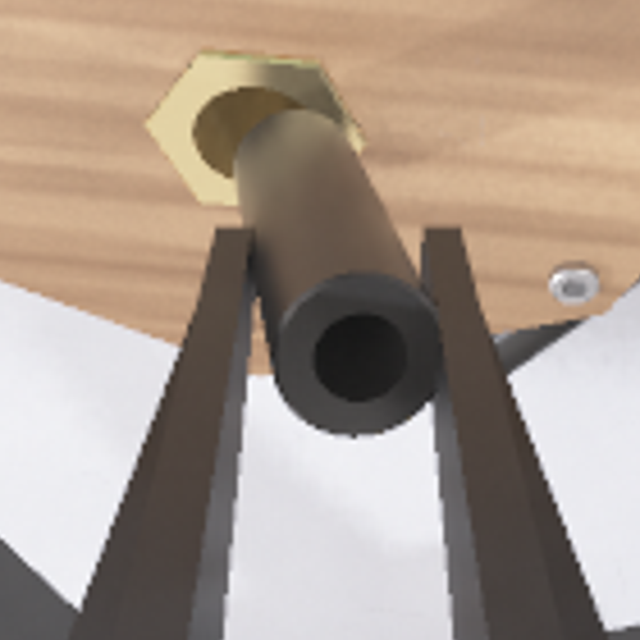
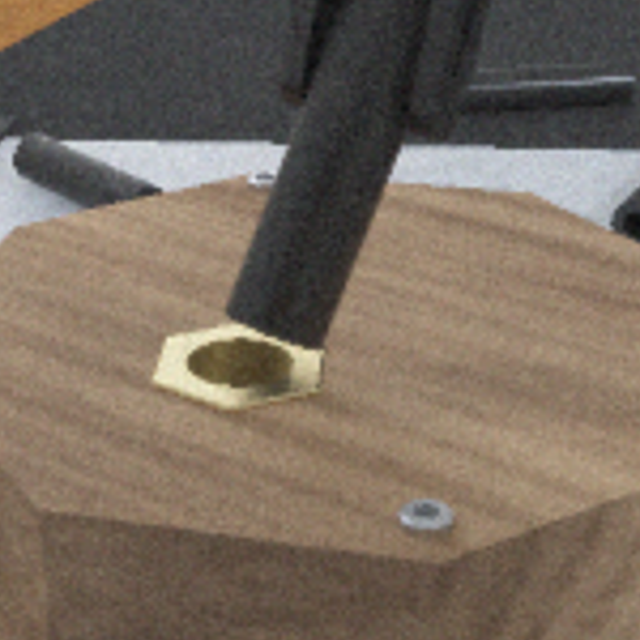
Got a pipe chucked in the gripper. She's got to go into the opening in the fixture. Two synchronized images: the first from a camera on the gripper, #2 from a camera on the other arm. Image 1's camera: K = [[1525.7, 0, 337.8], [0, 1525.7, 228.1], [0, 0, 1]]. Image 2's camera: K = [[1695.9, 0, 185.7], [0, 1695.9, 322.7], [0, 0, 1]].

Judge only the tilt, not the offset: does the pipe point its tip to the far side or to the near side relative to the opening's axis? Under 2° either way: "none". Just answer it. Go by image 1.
far side
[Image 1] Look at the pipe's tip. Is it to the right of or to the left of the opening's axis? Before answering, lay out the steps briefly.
Tip at (295, 170), opening at (255, 137)
Gap along the axis ≈ 6.0 mm
Pushed straight in, it lands at (299, 136)
Its miss has a component of 42.9 px right
Scale that way ≈ 8.56 px/mm
Offset = 42.9 / 8.56 = 5.0 mm
Final answer: right
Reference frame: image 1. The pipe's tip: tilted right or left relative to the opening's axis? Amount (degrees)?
left, 6°
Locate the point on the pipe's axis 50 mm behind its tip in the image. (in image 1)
(350, 328)
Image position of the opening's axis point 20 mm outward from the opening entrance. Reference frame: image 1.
(239, 255)
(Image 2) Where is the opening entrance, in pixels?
(239, 361)
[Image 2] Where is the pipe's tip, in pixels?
(272, 330)
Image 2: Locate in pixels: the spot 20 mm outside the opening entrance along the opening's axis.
(238, 228)
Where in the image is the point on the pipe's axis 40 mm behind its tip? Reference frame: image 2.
(382, 49)
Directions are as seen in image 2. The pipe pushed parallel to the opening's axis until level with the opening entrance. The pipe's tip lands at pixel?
(272, 370)
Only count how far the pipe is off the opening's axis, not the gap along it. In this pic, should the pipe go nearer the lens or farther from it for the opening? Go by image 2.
Farther
